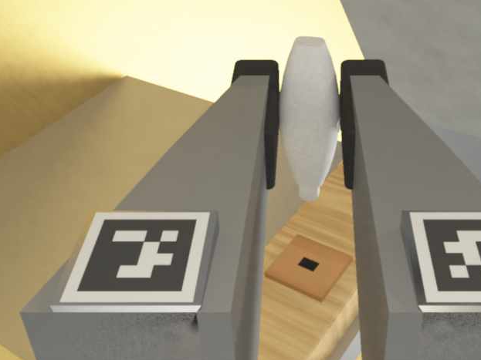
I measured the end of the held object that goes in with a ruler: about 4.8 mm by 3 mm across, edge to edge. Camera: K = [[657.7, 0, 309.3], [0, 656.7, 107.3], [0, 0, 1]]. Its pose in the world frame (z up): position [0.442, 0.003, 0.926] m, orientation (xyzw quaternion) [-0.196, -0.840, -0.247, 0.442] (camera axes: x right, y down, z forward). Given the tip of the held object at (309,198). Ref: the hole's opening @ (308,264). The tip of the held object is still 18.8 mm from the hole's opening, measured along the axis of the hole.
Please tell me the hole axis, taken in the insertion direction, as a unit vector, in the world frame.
[0.05, 1.00, 0.00]
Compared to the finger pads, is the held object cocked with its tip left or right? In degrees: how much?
0.0°
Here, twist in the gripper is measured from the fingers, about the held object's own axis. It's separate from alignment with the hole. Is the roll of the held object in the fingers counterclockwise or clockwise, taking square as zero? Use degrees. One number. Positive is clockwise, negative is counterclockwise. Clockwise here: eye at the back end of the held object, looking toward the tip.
10.9
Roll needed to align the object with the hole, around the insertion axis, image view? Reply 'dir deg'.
cw 21.9
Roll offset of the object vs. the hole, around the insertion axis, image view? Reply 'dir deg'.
ccw 21.9
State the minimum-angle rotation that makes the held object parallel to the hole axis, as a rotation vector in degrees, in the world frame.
[3, 0, 4]
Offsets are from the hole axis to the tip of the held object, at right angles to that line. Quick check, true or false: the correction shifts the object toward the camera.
True
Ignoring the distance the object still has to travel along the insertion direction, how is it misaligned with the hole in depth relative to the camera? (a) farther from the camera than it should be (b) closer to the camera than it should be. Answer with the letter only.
a
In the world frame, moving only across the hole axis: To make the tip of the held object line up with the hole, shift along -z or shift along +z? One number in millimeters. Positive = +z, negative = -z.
1.1
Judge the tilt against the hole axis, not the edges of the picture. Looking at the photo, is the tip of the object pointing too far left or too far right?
It's pointing too far left.
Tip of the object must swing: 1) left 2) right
2
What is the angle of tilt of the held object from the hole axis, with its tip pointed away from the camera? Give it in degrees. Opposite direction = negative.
-1.0
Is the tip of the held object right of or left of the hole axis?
Right
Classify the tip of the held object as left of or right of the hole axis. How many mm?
2.3 mm right
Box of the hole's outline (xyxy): [297, 256, 319, 271]
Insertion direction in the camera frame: [0.09, 0.83, 0.56]
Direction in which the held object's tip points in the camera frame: [0.00, 0.84, 0.54]
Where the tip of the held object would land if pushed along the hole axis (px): (315,249)
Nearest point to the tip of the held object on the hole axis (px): (302,212)
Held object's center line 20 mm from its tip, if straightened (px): (302,135)
